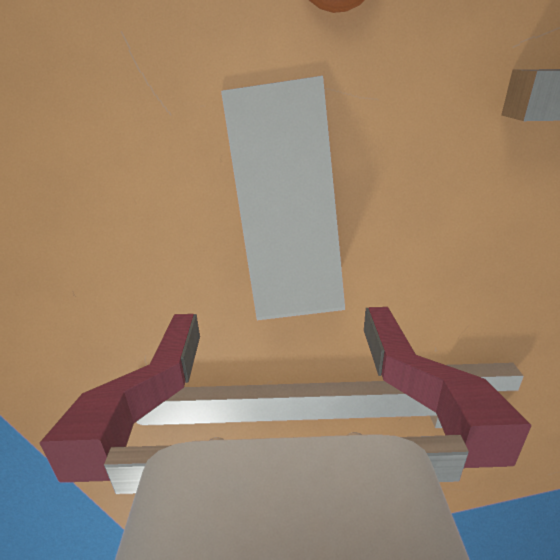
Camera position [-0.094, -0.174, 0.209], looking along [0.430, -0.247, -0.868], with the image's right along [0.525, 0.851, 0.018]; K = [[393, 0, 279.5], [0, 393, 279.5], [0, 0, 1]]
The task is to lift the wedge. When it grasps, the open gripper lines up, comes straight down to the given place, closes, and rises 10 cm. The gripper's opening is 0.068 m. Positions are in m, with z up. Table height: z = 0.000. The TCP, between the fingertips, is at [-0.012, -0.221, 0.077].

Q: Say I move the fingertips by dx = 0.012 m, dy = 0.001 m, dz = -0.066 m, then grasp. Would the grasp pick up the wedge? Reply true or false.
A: true

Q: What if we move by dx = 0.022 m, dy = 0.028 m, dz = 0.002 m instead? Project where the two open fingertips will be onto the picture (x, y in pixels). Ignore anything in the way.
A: [284, 336] and [449, 330]

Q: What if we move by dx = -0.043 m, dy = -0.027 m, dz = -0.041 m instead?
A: [111, 235] and [256, 230]

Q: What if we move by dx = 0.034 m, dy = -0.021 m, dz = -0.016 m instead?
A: [211, 371] and [348, 366]

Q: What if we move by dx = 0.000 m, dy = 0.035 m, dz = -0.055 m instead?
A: [271, 231] and [404, 226]

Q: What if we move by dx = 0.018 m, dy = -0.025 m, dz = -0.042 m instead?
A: [195, 321] and [321, 317]

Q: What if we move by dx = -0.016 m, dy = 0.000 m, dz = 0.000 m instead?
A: [173, 297] and [346, 290]

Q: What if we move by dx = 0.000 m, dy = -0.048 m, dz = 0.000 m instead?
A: [111, 372] and [265, 367]

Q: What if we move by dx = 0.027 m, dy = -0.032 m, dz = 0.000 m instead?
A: [179, 395] and [327, 390]
